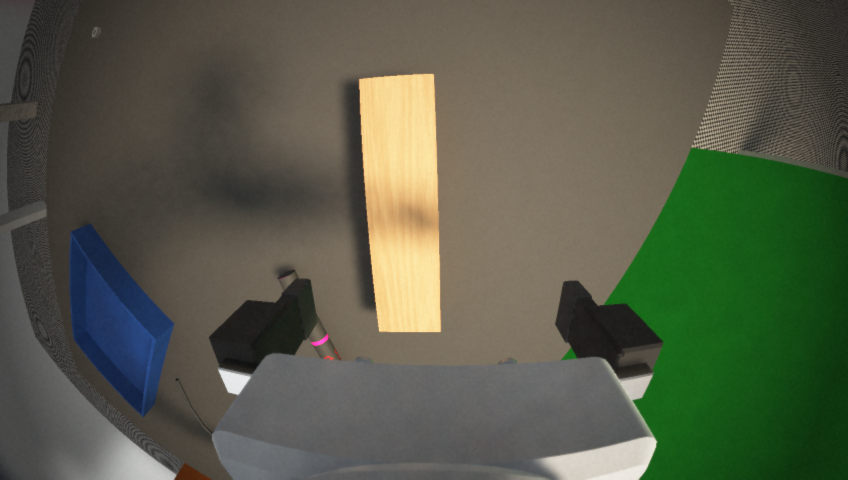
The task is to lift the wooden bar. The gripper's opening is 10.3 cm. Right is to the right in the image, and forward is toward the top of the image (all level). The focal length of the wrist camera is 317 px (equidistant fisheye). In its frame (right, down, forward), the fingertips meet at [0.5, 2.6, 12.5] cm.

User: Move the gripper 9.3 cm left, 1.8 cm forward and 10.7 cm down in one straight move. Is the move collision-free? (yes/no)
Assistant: no
